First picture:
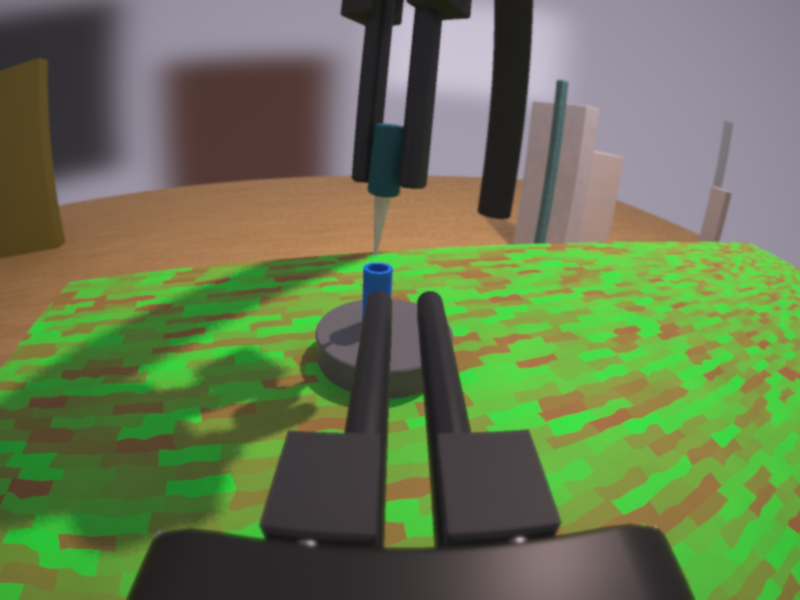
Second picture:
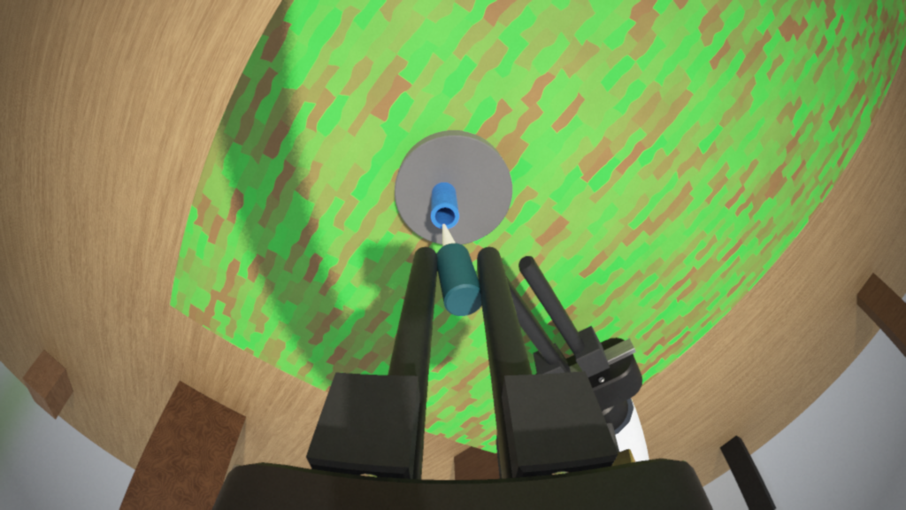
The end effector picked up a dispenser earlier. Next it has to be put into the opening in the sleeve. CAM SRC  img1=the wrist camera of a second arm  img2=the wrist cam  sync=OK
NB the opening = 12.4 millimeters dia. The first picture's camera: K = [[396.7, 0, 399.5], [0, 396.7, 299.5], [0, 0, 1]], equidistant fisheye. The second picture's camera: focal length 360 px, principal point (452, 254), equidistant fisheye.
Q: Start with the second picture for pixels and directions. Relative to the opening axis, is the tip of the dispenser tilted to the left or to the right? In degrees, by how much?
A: left, 5.7 degrees
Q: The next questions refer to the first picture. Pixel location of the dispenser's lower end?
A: (375, 254)
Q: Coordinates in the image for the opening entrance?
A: (378, 267)
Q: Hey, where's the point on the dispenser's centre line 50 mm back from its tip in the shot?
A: (386, 169)
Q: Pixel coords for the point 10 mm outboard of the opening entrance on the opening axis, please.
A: (378, 251)
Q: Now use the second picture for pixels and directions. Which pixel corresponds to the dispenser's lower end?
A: (443, 225)
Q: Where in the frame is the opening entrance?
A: (445, 216)
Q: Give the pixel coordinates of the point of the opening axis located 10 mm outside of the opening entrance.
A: (445, 223)
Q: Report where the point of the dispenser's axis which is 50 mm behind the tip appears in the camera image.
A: (456, 271)
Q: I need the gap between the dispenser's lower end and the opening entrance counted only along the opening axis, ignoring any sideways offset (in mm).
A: 9 mm
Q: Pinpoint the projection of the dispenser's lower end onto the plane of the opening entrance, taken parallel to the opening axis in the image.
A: (443, 219)
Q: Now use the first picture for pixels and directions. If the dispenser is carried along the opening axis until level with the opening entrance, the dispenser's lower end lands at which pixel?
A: (374, 268)
